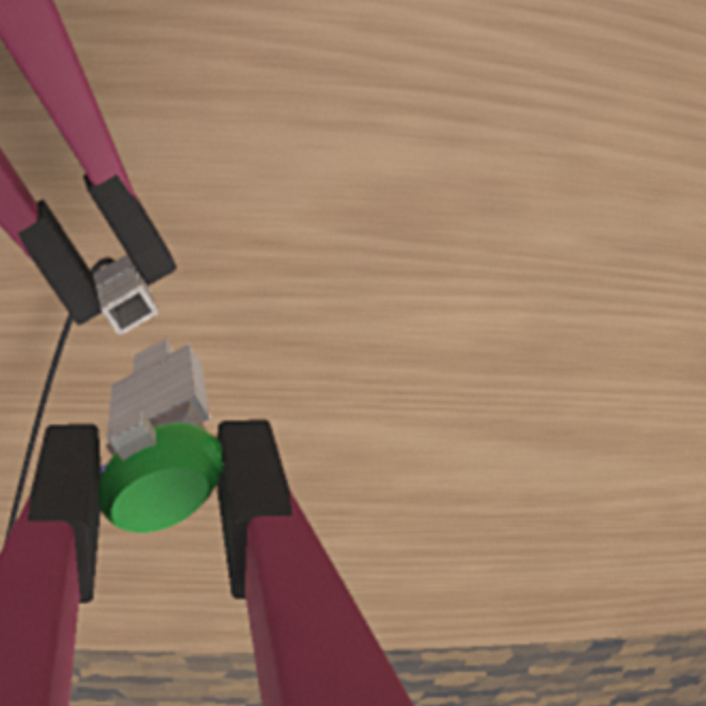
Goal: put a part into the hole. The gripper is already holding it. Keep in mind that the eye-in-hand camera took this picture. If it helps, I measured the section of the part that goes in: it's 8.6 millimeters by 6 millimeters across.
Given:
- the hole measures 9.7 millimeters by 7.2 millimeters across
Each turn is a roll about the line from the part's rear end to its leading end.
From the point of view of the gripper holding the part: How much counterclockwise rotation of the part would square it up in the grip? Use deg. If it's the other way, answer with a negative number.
-28.2
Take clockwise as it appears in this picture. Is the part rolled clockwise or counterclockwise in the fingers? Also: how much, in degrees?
Counterclockwise, 28.2°
